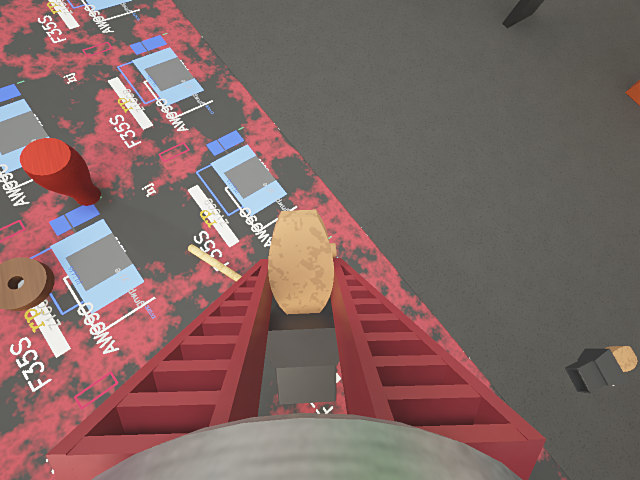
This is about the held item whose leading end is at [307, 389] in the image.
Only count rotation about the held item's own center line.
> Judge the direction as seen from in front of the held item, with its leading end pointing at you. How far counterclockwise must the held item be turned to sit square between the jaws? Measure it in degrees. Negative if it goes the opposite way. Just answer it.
0.0
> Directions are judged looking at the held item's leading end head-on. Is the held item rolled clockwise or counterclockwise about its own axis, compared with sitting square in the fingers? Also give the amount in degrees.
0.0 deg
